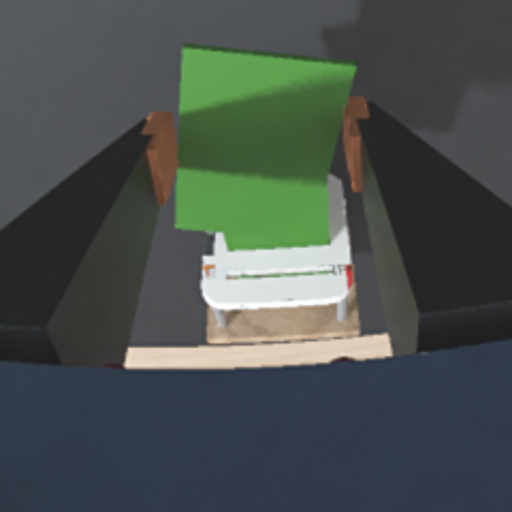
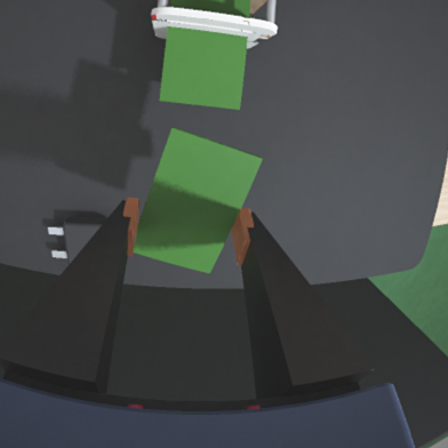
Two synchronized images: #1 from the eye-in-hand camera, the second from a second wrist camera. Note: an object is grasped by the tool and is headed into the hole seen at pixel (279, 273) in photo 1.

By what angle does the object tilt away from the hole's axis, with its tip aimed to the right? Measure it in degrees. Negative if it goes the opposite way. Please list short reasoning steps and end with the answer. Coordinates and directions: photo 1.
Tip at (243, 231)
50 mm back along its center line: (259, 123)
If it were straight, that would be at (221, 133)
The difference has a component of 39.0 px to the right
At about 3.34 px/mm, that's 39.0 / 3.34 = 11.7 mm
Its tail end leans asin(11.7 / 50) = 14° that way, so its tip points to the left
So: -14
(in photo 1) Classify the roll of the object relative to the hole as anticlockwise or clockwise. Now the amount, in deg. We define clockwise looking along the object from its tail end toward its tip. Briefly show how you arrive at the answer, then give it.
Across its tip, its midline runs from (175, 225) to (310, 236)
Matched to the hole, that would run from (175, 225) to (310, 236)
So it's rolled about 0°
So: 0°
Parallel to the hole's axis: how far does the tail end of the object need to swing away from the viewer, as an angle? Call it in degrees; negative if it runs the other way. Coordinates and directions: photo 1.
-3
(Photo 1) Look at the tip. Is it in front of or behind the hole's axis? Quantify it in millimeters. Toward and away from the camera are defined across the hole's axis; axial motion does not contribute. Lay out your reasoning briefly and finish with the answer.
Photo 1: tip at (243, 231), hole at (279, 273)
Photo 2: tip at (218, 142), hole at (211, 26)
Let g be the gap along the axis, d the offset away from photo 1's camera, and s the offset to the right in photo 1
s ≈ -10.8 mm
In photo 1 it looks 16.9 mm out along the axis: 0.52 g + 0.85 d + 0.03 s = 16.9
In photo 2 it looks 55.9 mm out along the axis: 0.97 g + 0.23 d + 0.01 s = 55.9
Solving: g = 61.9 mm, d = -17.6 mm
So: 17.6 mm in front
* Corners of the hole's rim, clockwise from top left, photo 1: (225, 272), (332, 266), (333, 273), (225, 279)
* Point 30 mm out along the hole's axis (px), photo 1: (272, 236)
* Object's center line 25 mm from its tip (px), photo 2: (201, 187)
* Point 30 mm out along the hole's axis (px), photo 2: (205, 79)
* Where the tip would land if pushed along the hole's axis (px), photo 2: (232, 20)
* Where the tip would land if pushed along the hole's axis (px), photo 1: (262, 310)
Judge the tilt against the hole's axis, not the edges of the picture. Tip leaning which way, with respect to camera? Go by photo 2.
Toward the camera.
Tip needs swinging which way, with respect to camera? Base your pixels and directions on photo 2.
Away from the camera.
